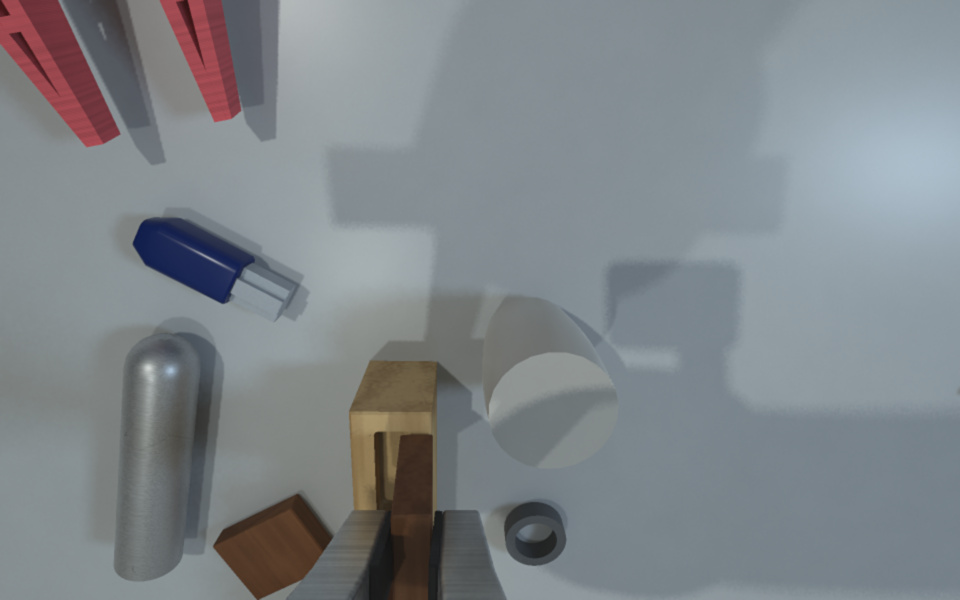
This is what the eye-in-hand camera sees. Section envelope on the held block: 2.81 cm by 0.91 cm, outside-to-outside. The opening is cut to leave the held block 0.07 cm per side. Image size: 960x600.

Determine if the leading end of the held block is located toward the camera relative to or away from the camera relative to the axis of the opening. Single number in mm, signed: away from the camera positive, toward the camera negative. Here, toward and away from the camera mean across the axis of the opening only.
-1.6

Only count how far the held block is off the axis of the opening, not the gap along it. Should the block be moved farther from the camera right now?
Yes

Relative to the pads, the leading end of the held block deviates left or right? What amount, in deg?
left, 3 deg

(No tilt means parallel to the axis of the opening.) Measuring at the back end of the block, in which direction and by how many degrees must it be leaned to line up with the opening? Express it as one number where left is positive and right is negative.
+3°

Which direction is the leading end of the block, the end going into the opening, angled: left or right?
left

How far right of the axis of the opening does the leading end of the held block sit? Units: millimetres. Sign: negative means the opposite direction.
+6.6

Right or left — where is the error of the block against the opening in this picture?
Right

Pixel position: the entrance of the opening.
[393, 477]

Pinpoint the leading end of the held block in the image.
[417, 477]

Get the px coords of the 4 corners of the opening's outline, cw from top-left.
[373, 431], [411, 431], [412, 520], [376, 520]

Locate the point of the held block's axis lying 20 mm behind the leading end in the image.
[414, 526]

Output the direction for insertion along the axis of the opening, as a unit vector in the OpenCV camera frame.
[-0.03, -0.29, 0.96]

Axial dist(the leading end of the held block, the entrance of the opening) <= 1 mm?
yes

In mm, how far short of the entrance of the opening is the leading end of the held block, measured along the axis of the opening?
0.8 mm

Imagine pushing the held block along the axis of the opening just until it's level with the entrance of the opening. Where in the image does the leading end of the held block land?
[417, 475]

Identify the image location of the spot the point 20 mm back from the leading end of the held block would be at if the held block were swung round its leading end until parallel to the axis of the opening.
[410, 526]

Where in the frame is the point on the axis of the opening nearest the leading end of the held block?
[393, 478]
